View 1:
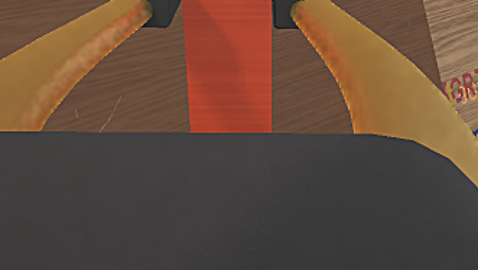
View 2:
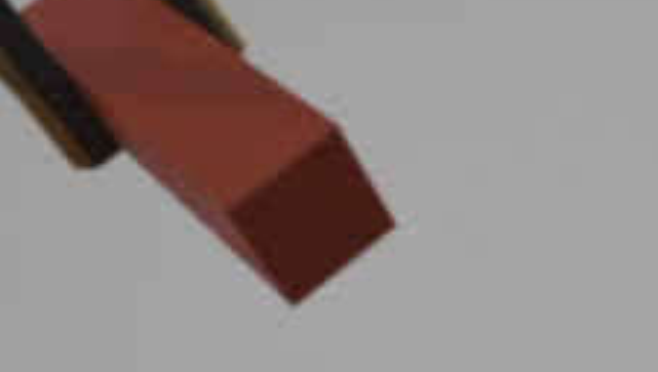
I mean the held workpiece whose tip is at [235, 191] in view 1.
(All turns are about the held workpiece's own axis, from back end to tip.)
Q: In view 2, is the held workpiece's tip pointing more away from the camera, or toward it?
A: Toward
